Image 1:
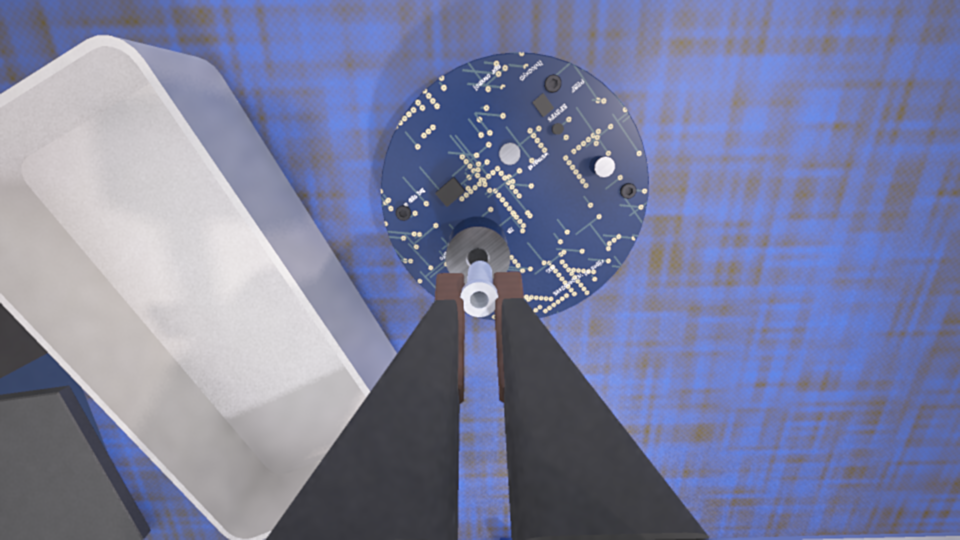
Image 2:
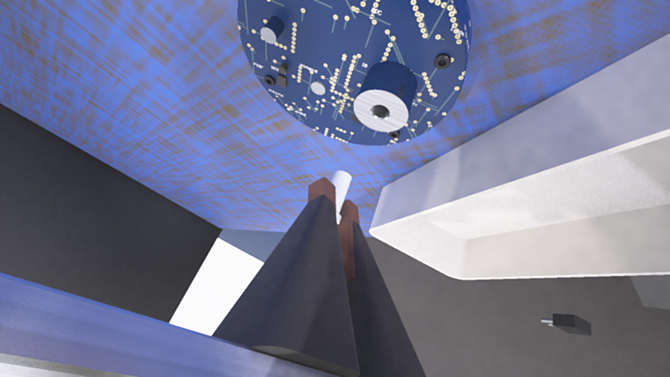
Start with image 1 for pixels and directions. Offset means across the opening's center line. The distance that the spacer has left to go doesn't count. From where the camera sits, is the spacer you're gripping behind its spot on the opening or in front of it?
In front
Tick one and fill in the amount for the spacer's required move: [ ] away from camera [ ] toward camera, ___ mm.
Away from camera, 6 mm
